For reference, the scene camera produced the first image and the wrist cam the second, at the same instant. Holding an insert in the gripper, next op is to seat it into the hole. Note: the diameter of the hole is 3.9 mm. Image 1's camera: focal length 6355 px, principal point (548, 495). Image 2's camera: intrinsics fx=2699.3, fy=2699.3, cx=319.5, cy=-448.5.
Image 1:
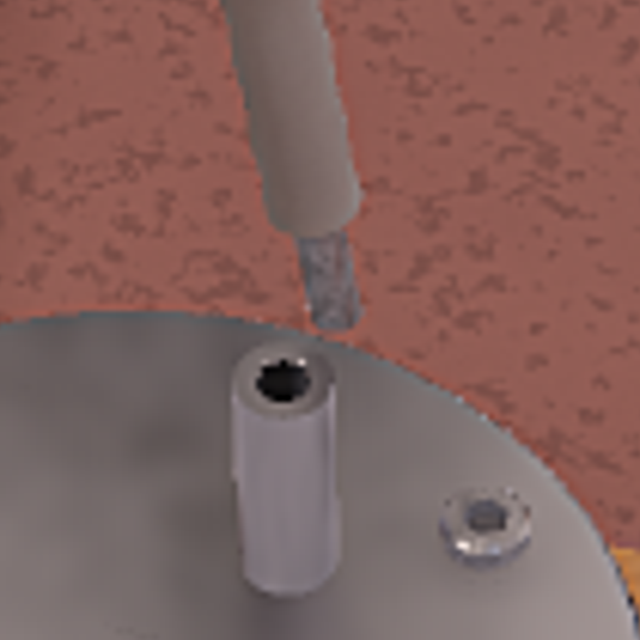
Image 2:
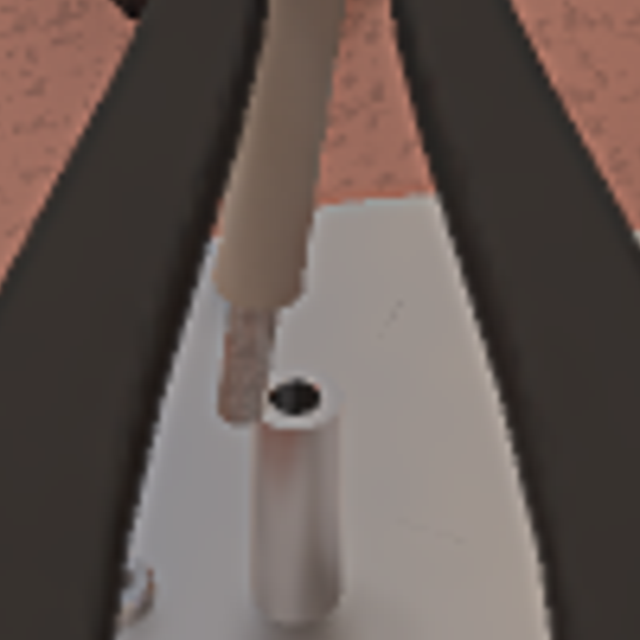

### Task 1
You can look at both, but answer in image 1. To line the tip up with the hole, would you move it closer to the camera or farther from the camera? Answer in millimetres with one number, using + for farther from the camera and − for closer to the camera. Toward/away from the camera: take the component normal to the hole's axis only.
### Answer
-4.1

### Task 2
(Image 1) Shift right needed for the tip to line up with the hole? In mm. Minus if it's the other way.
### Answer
-3.9
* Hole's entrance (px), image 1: (283, 380)
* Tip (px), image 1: (336, 314)
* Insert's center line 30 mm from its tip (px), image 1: (275, 23)
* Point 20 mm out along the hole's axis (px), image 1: (277, 186)
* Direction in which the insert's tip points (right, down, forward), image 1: [0.11, 0.63, 0.77]
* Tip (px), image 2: (239, 409)
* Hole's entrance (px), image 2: (295, 397)
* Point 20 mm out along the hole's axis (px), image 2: (294, 183)
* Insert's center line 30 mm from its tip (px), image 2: (287, 77)
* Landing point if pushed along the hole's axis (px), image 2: (240, 432)
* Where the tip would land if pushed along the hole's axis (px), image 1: (337, 335)
